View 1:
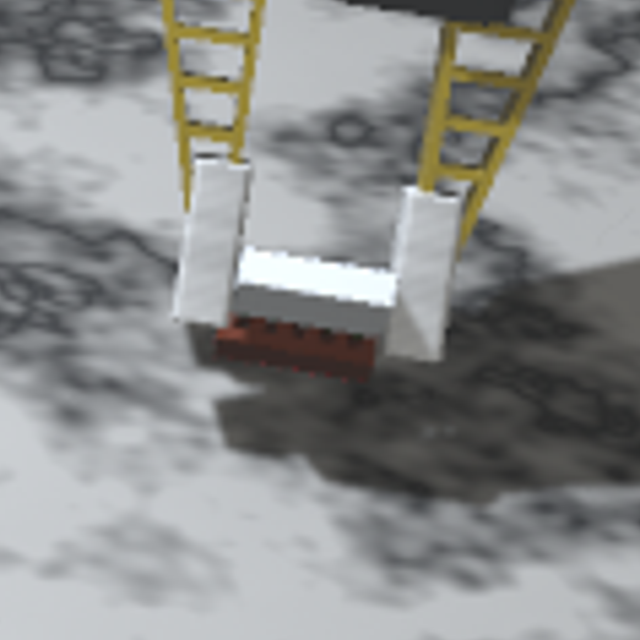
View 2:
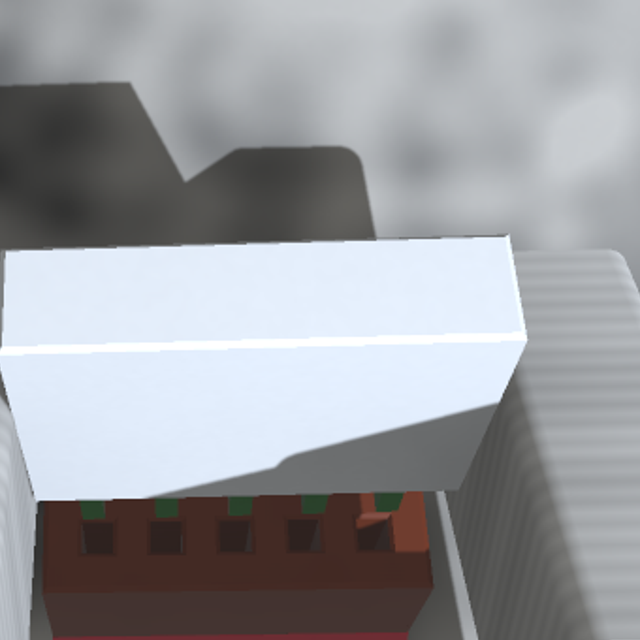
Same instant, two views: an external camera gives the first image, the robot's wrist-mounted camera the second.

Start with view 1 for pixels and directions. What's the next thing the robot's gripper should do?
It's lined up and straight, so slide it straight in.
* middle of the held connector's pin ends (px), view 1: (301, 322)
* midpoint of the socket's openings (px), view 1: (299, 330)
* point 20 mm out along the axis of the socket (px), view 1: (307, 301)
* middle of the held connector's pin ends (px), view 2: (239, 504)
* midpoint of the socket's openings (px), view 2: (235, 534)
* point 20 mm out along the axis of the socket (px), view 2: (250, 433)
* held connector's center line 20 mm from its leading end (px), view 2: (249, 386)
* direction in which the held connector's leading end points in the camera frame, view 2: [0.03, 0.52, 0.85]
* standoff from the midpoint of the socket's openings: 6.4 mm
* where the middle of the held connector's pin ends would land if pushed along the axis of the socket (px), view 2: (235, 533)
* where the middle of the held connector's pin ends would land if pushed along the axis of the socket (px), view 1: (299, 330)
